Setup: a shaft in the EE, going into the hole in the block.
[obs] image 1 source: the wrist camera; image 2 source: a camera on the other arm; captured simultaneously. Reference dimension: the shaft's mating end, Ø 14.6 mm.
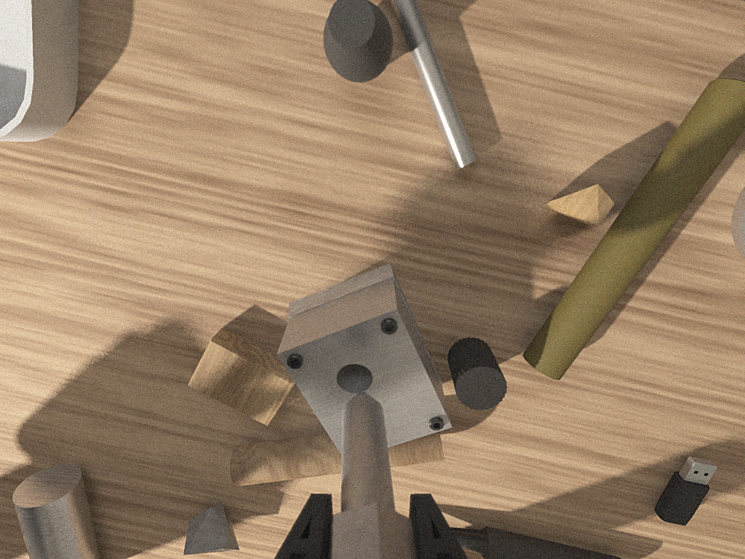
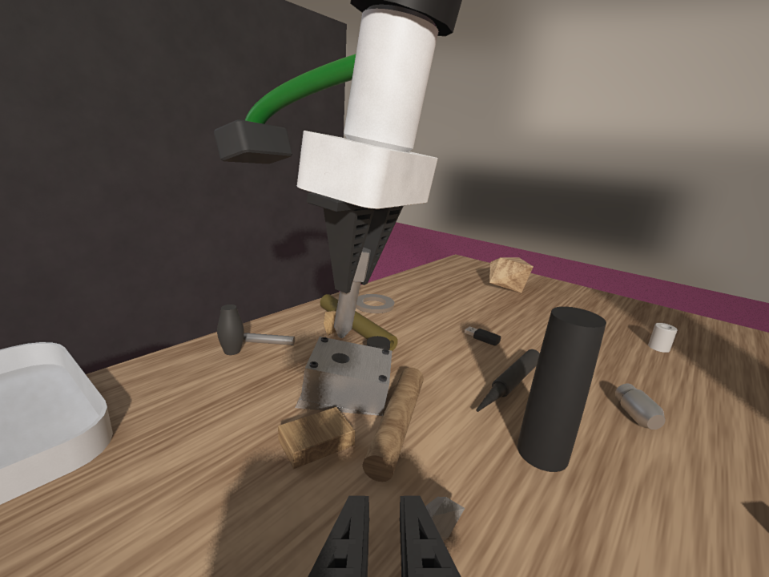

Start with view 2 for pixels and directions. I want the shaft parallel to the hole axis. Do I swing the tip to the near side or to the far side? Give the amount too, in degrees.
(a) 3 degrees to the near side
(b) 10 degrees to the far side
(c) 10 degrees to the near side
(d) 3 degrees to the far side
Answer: d
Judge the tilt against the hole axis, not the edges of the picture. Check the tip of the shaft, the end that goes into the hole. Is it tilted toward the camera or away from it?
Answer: Toward the camera
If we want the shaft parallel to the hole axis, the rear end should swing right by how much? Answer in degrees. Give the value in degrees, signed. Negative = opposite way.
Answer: -1
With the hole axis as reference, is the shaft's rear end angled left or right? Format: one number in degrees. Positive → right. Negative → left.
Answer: 1
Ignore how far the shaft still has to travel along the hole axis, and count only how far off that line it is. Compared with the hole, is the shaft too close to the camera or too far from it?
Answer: Too far
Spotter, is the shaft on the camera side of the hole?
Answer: No
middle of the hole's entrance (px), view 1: (354, 378)
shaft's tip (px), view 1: (362, 396)
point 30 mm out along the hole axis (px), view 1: (351, 434)
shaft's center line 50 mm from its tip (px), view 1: (368, 527)
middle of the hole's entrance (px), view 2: (340, 358)
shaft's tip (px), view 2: (340, 336)
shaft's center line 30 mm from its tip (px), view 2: (347, 302)
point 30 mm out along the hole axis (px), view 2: (346, 325)
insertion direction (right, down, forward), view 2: [-0.19, 0.92, 0.35]
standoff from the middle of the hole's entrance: 16 mm
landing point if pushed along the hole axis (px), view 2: (337, 354)
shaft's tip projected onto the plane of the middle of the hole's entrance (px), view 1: (362, 369)
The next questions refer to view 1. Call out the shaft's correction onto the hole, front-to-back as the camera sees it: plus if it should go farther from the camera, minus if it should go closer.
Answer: +5 mm
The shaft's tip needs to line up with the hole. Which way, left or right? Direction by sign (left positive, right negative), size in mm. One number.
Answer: 3
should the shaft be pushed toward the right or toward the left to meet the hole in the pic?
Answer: toward the left
